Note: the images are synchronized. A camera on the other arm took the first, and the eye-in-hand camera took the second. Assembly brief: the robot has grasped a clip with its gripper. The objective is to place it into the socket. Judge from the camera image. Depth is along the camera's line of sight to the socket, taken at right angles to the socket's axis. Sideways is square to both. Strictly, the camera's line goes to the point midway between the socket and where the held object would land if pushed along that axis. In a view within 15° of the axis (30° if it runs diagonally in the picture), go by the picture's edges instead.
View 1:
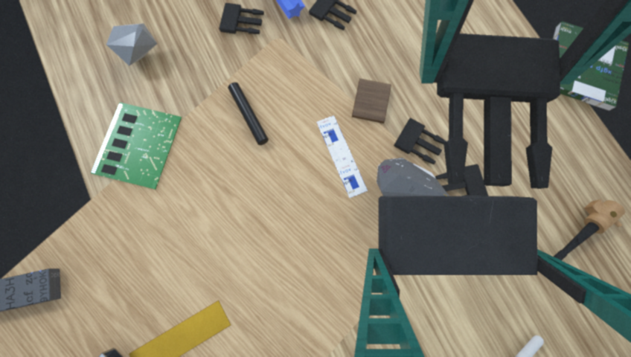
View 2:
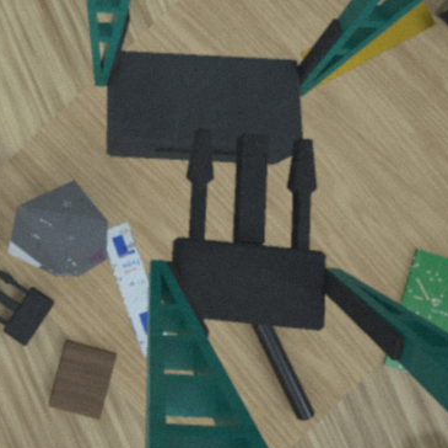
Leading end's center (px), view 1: (497, 185)
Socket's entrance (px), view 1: (452, 196)
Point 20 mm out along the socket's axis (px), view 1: (451, 144)
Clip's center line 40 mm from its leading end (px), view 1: (497, 52)
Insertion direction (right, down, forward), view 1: [0.00, 1.00, -0.01]
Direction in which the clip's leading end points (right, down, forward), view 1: [-0.05, 0.99, -0.11]
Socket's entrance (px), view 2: (207, 152)
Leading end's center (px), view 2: (252, 135)
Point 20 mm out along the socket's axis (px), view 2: (209, 218)
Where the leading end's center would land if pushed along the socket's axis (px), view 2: (251, 117)
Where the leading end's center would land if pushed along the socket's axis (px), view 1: (497, 201)
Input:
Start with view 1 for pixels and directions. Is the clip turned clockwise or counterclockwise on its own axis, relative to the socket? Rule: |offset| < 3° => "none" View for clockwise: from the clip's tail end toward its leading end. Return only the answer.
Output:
none
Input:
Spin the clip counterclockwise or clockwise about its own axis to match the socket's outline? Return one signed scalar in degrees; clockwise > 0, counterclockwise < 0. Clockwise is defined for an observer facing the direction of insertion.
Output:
1
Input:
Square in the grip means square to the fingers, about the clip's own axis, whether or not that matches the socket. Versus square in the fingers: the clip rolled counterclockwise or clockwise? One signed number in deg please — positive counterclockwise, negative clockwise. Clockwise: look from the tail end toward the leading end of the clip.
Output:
0
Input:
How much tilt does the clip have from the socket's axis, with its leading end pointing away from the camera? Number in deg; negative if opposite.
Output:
-6
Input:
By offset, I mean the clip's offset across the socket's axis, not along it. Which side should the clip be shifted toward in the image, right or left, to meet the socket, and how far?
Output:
Left, 14 mm
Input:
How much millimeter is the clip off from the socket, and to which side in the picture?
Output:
14 mm to the right
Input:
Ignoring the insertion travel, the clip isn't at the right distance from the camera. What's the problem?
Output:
It's too close to the camera.
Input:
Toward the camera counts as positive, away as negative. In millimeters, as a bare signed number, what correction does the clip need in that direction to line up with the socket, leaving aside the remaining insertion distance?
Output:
-30
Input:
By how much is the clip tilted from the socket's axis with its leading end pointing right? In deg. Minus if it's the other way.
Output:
-1
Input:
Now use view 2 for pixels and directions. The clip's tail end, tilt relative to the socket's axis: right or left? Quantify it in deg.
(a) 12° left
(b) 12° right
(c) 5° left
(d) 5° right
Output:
c
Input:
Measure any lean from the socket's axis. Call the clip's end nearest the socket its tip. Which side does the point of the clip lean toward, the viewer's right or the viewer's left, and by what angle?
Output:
The viewer's right, 5°
